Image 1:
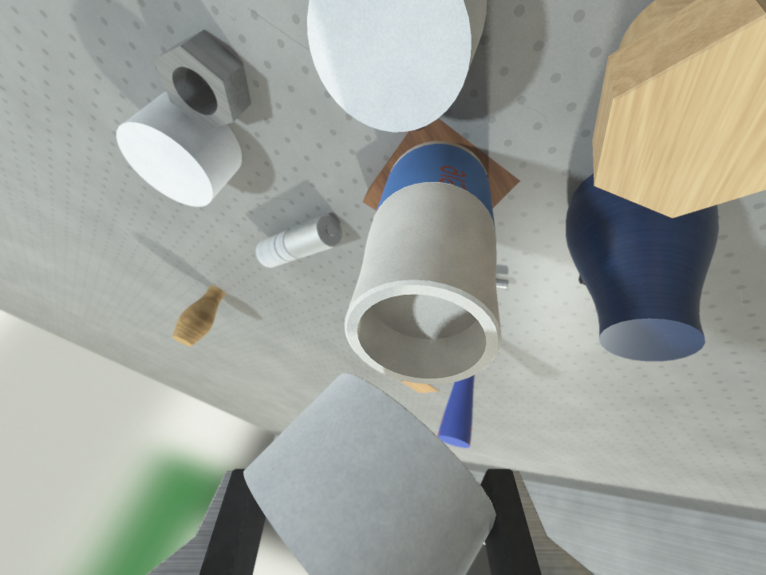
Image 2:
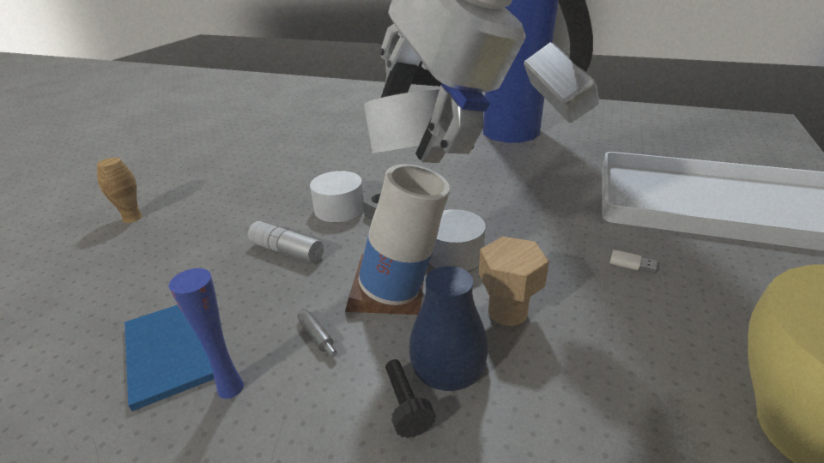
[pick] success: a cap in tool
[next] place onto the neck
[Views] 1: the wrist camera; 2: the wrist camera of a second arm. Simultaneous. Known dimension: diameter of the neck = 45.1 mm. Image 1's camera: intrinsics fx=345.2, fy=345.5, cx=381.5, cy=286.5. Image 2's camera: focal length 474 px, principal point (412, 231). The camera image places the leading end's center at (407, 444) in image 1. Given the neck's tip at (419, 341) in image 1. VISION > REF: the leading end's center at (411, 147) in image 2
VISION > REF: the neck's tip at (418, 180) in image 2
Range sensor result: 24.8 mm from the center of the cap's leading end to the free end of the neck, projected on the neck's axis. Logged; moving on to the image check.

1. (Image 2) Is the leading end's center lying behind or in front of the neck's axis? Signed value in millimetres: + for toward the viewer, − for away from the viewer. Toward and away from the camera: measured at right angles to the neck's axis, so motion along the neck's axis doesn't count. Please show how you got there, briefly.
Image 2: leading end at (411, 147), neck at (418, 180)
Image 1: leading end at (407, 444), neck at (419, 341)
Let g be the gap along the axis, d the offset away from image 2's camera, and s the offset to the right in image 2
s ≈ -10.0 mm
In image 2 it looks 18.8 mm out along the axis: 0.88 g + 0.47 d + 0.01 s = 18.8
In image 1 it looks 0.0 mm across the axis (right is positive): -0.83 d + 0.55 s = 0.0
Solving: g = 25.0 mm, d = -6.6 mm
So: 6.6
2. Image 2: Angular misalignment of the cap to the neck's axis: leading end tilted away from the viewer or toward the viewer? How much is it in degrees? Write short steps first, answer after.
If it were straight, the cap would be seen about 66° from end-on
It's seen about 90° from end-on
Its tail end leans 90 - 66 = 24° away from the viewer, so its leading end points toward the viewer
So: Toward, 24°
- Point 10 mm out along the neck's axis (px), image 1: (416, 370)
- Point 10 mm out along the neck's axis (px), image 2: (422, 167)
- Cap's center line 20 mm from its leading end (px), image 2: (406, 115)
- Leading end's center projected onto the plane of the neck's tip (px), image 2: (403, 180)
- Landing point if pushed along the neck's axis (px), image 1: (416, 365)
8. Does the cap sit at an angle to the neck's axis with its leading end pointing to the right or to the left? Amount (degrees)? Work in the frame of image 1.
Right, 32°
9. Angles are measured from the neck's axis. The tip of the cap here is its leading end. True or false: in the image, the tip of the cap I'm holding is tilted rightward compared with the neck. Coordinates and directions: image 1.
True
